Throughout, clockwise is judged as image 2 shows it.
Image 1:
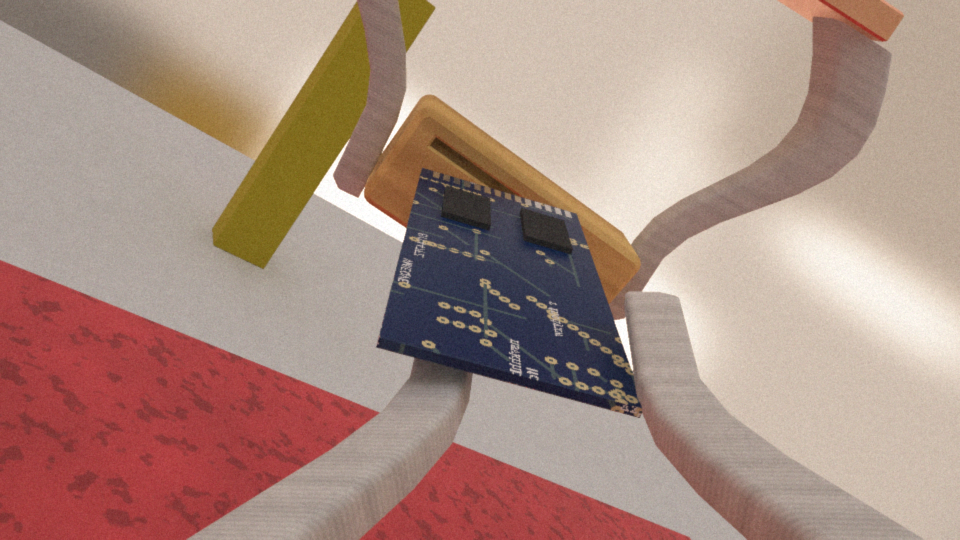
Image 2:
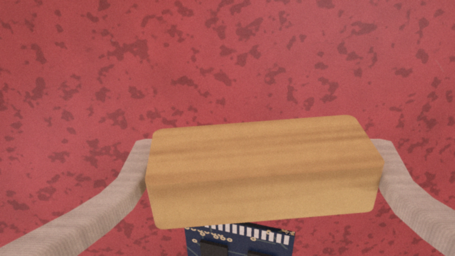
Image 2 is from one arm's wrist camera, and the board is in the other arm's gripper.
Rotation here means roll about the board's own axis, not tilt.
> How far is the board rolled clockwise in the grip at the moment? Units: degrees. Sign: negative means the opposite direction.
-20

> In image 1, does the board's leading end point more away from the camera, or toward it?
Away

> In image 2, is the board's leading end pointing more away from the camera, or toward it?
Toward
